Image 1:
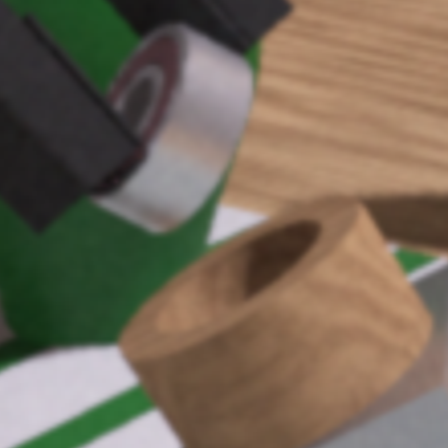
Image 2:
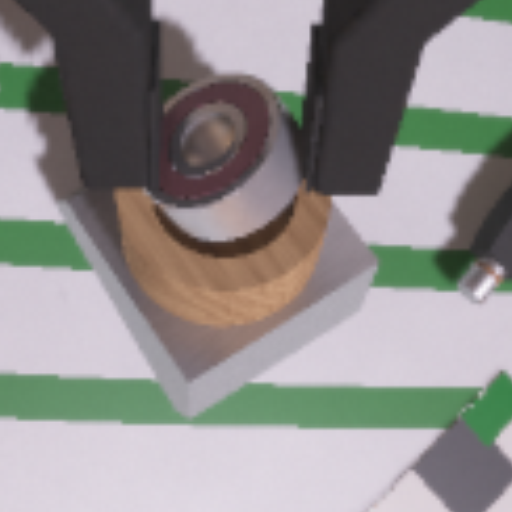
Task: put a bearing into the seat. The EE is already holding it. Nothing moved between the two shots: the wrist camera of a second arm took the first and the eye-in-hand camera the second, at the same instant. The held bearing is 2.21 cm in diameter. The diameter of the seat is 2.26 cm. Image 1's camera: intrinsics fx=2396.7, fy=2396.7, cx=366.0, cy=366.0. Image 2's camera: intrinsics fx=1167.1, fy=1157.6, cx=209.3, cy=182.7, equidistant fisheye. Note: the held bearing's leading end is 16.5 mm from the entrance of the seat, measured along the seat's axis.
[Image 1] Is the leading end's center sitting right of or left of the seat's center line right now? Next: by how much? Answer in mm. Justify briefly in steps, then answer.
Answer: Leading end at [196, 144], seat at [238, 275]
Gap along the axis ≈ 16.5 mm
Pushed straight in, it lands at [271, 262]
Its miss has a component of 34.4 px right
Scale that way ≈ 8.58 px/mm
Offset = 34.4 / 8.58 = 4.0 mm
Answer: right, 4.0 mm
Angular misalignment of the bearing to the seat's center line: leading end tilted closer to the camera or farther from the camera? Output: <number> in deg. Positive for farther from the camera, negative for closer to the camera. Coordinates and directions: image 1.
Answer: 13
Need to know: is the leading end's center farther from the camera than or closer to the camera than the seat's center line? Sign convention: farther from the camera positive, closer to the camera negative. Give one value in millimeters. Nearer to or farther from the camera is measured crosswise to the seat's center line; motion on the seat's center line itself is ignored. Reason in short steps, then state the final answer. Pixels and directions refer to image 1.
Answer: Image 1: leading end at [196, 144], seat at [238, 275]
Image 2: leading end at [236, 171], seat at [224, 190]
Let g be the gap along the axis, d the offset away from image 1's camera, and s the offset to the right in image 1
s ≈ 4.0 mm
In image 1 it looks 15.1 mm out along the axis: 0.96 g + 0.26 d = 15.1
In image 2 it looks 2.7 mm out along the axis: 0.42 g + 0.73 d - 0.54 s = 2.7
Solving: g = 16.5 mm, d = -2.8 mm
Answer: -2.8
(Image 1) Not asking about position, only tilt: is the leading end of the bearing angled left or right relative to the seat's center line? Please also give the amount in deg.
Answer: right, 28 degrees
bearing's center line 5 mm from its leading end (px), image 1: [159, 124]
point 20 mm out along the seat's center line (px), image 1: [147, 133]
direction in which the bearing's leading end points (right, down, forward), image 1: [0.79, 0.39, 0.47]
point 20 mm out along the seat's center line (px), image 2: [227, 129]
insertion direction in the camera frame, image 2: [-0.01, 0.43, 0.90]
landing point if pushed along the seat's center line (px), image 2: [232, 218]
